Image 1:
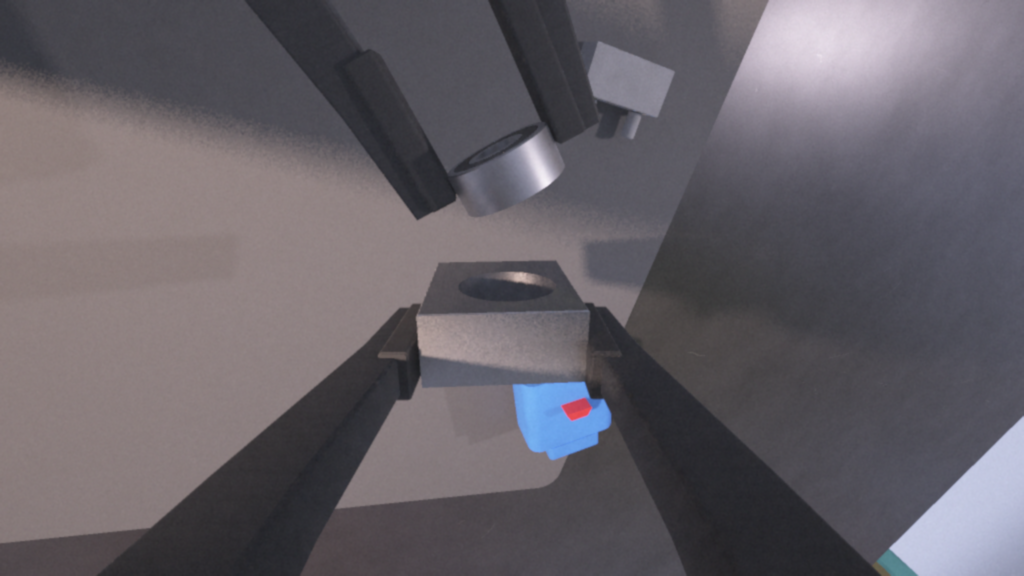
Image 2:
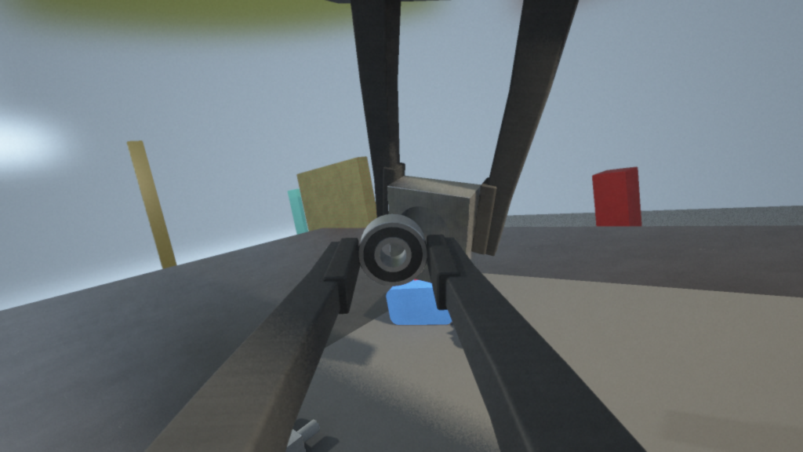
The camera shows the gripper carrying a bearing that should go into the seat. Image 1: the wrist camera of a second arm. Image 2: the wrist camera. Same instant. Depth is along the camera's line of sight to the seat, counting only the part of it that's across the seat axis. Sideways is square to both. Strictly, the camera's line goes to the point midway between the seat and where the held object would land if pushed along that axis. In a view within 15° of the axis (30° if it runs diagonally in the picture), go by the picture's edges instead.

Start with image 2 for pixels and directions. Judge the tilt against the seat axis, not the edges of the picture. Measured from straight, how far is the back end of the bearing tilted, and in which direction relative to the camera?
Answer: 24°, toward the camera
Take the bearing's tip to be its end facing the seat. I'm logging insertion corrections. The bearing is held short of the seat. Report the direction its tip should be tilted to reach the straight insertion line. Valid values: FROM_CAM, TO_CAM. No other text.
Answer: TO_CAM
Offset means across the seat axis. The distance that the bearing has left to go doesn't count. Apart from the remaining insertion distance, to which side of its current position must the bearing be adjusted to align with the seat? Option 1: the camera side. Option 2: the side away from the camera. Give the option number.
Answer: 2
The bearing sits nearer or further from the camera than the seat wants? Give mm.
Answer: Nearer, 4 mm.
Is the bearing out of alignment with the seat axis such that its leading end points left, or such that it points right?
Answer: Left
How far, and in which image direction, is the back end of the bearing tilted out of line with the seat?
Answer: 15° to the right
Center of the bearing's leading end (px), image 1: (515, 188)
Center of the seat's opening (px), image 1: (507, 285)
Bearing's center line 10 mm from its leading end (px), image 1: (496, 151)
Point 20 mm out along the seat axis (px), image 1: (506, 213)
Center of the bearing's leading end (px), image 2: (393, 245)
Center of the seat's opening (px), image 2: (422, 233)
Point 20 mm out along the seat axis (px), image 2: (404, 252)
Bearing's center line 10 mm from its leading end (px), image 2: (393, 254)
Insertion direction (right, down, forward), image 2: [0.44, -0.39, 0.81]
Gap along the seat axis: 27 mm
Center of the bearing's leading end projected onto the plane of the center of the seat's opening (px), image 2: (419, 220)
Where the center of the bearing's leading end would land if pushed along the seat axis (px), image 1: (515, 292)
